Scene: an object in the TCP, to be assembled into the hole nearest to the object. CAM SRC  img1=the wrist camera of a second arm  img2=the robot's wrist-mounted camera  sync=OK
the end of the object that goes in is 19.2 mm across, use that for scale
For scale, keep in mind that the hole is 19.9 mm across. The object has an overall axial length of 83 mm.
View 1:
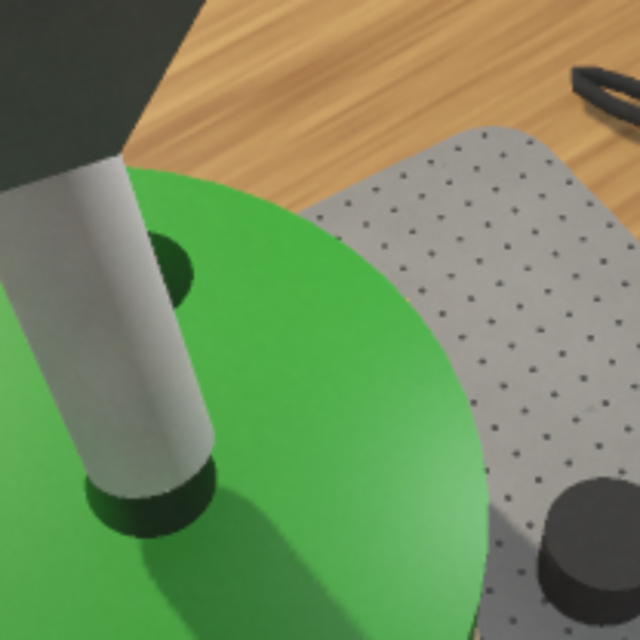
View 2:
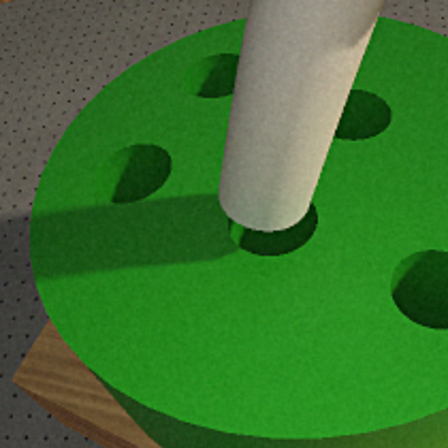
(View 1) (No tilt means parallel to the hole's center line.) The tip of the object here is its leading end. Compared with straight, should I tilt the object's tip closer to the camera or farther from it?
Farther from the camera.
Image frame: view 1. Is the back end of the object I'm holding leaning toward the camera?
No.
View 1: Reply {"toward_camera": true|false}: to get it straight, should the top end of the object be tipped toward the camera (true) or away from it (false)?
{"toward_camera": true}
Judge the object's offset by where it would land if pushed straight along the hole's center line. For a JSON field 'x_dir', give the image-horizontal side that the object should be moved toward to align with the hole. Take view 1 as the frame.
left
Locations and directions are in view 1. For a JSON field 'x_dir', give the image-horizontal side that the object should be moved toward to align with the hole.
left
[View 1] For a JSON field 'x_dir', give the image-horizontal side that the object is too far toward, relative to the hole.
right
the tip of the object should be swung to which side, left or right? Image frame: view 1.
left
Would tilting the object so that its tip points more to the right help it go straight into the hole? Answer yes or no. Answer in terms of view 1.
no
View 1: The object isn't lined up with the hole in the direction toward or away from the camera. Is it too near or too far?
Too near
